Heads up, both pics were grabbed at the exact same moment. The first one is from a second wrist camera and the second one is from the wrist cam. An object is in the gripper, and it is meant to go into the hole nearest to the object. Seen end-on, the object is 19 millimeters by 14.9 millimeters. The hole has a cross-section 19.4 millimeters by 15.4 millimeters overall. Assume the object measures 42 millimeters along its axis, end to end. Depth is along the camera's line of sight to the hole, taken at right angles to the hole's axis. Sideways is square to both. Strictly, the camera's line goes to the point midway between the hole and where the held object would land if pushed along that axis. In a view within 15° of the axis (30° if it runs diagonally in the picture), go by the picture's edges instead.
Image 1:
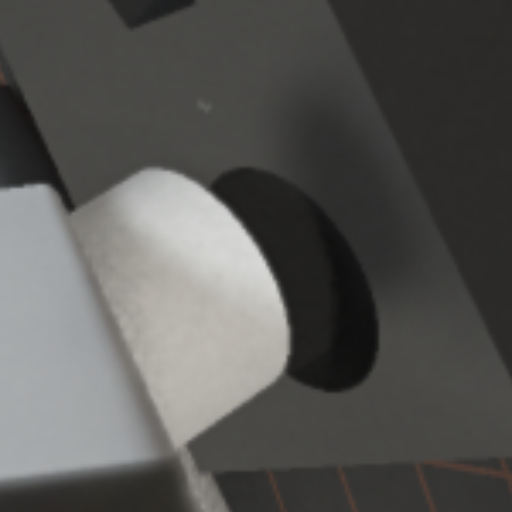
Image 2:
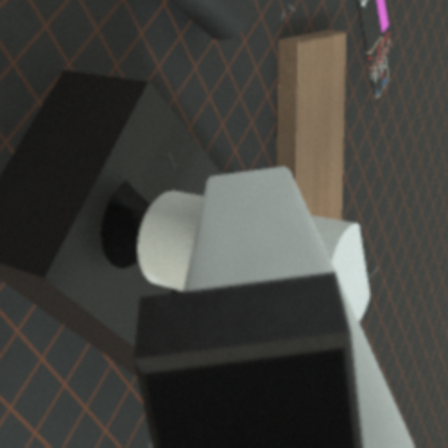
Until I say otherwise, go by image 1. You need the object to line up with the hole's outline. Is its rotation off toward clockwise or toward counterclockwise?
It's off toward clockwise.
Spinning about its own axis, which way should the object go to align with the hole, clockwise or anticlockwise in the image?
It should go anticlockwise.
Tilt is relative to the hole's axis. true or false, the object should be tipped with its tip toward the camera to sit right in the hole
false
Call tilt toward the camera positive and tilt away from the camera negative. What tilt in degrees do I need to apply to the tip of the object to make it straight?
-2°
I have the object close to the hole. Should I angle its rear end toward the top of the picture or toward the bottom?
Top
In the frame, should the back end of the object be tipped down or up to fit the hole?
up
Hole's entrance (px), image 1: [286, 279]
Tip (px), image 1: [199, 278]
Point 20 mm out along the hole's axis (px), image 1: [100, 392]
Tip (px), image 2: [167, 237]
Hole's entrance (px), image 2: [131, 221]
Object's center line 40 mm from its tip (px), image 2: [342, 275]
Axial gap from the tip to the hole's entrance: 7.6 mm
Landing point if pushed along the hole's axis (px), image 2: [139, 229]
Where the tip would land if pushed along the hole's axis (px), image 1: [267, 238]
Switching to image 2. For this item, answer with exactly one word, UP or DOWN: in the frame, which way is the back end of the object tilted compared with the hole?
UP
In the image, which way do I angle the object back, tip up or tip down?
Tip up
